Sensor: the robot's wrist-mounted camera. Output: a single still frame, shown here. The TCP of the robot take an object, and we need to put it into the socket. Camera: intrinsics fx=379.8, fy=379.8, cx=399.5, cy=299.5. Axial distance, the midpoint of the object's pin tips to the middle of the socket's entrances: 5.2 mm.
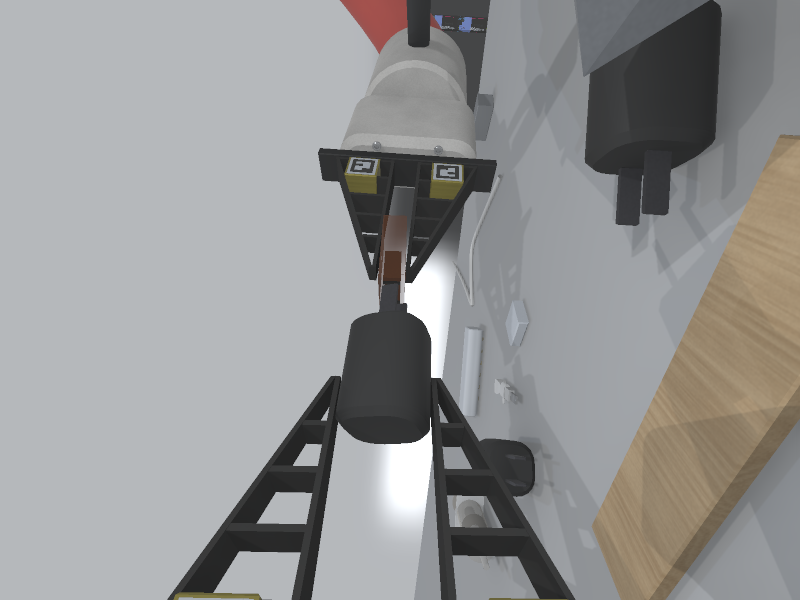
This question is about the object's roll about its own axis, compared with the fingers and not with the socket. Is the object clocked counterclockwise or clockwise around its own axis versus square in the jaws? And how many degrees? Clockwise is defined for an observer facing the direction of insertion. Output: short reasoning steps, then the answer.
Across its leading end, its midline runs from (387, 295) to (402, 293)
Square in the fingers, that would run from (387, 294) to (402, 295)
So it's rolled about 18° counterclockwise
Answer: 18° counterclockwise
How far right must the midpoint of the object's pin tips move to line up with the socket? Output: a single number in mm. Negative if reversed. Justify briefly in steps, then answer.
Leading end at (395, 294), socket at (391, 292)
Gap along the axis ≈ 5.2 mm
Pushed straight in, it lands at (395, 285)
Its miss has a component of 3.7 px right
Scale that way ≈ 2.39 px/mm
Offset = 3.7 / 2.39 = 1.5 mm
Answer: -1.5
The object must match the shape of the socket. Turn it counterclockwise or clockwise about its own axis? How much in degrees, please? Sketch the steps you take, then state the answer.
Across its leading end, its midline runs from (387, 295) to (402, 293)
Matched to the socket, that would run from (387, 294) to (402, 295)
So it's rolled about 18° counterclockwise
Answer: 18° clockwise
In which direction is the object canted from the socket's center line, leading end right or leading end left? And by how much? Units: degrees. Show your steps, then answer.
Leading end at (395, 294)
50 mm back along its center line: (384, 414)
If it were straight, that would be at (389, 414)
The difference has a component of 5.2 px left
At about 3.09 px/mm, that's 5.2 / 3.09 = 1.7 mm
Its rear end leans asin(1.7 / 50) = 2° that way, so its leading end points right
Answer: 2° right
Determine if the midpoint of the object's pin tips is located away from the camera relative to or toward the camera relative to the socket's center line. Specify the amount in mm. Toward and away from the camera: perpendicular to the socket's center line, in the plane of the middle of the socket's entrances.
5.1 mm toward
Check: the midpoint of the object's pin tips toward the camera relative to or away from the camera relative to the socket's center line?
toward
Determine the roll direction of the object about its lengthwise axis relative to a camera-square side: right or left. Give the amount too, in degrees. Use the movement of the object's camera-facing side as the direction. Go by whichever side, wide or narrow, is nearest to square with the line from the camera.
21° left
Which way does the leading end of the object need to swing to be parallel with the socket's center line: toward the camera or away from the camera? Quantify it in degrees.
0°
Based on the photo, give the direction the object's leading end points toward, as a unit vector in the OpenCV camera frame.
[0.06, -0.78, 0.62]
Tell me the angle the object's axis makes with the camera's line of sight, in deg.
51
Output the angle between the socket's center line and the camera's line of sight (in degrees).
51
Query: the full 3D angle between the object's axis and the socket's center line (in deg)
2
